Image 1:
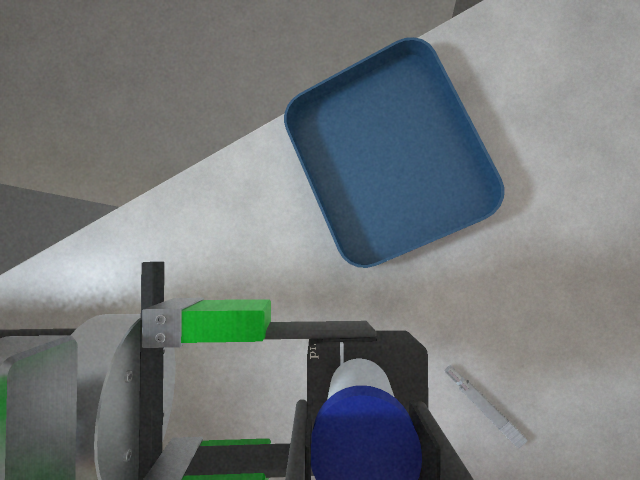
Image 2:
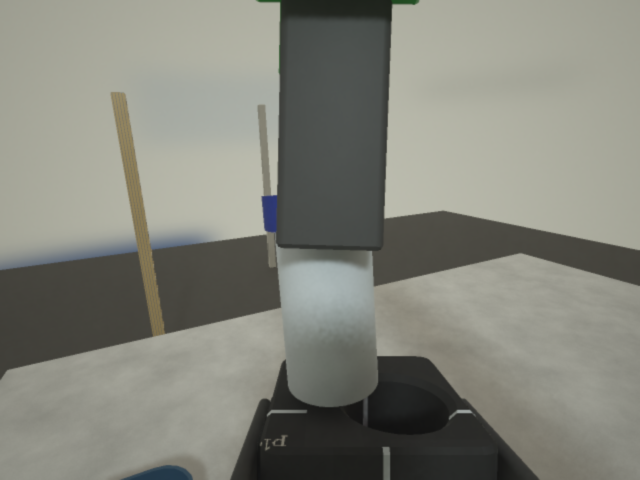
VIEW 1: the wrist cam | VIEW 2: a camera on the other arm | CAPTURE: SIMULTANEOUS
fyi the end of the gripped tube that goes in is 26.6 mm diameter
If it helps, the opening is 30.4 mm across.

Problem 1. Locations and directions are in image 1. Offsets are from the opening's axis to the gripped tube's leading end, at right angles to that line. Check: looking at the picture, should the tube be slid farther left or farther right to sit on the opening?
Farther left
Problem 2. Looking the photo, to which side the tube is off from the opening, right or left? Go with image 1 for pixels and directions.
Right
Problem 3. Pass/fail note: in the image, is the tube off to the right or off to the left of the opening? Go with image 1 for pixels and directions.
Off to the right
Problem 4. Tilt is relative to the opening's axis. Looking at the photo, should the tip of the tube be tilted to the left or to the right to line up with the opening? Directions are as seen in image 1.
To the left.
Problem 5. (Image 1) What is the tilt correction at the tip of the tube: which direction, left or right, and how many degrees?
Left, 4°
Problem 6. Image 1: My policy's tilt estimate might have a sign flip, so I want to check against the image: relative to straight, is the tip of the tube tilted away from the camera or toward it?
The tip is tilted away from the camera.
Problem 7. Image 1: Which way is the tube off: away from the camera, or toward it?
toward
